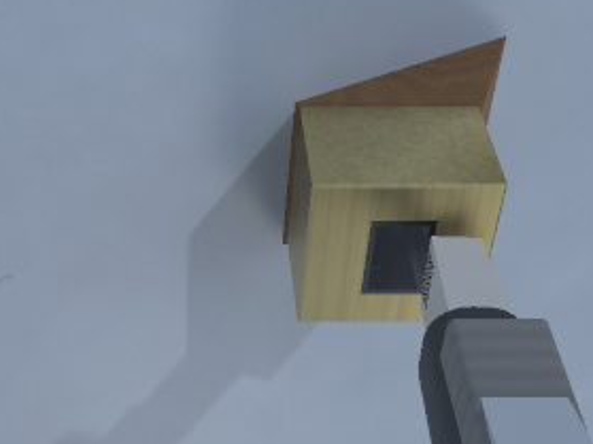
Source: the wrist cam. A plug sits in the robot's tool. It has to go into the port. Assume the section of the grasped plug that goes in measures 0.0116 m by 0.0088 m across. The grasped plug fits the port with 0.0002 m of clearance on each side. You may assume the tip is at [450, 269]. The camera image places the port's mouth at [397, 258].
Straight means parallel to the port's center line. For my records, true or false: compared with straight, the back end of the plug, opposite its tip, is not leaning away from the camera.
True
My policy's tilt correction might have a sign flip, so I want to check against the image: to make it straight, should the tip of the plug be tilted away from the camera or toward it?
The tip should be tilted toward the camera.
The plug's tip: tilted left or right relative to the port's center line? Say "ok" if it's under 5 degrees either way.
ok
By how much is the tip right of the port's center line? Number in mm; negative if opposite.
+6.3
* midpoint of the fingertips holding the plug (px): [475, 403]
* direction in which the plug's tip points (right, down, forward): [0.05, -0.54, 0.84]
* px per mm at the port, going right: 7.5
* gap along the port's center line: 2.3 mm
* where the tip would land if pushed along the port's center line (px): [446, 257]
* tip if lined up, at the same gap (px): [400, 270]
